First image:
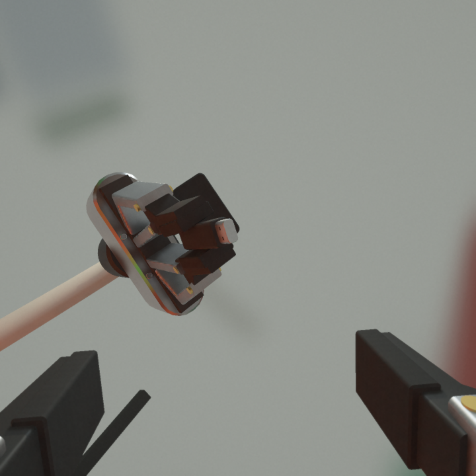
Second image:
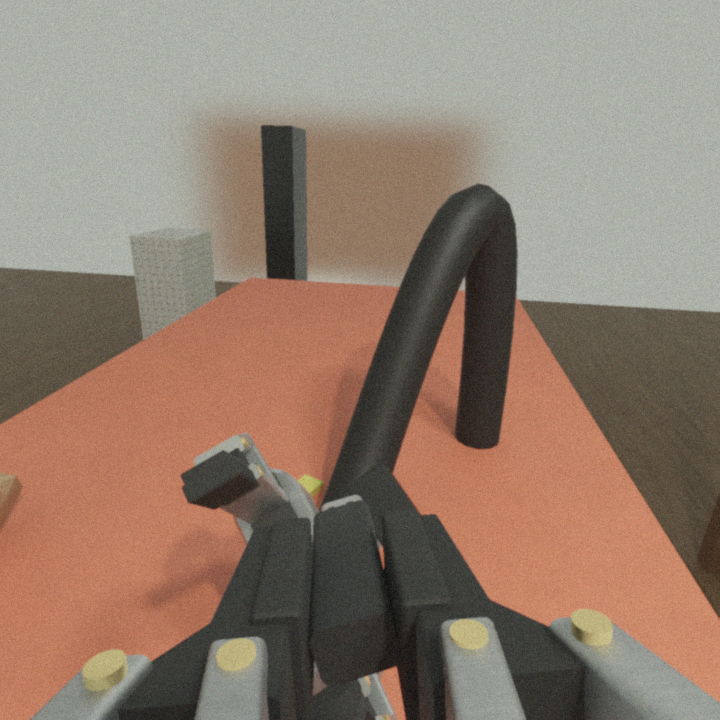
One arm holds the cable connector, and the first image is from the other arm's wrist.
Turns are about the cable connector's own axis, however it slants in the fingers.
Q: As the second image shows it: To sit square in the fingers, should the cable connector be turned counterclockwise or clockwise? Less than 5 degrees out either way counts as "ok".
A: clockwise
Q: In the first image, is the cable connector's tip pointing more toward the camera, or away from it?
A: toward
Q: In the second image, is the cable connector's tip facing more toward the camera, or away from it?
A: away
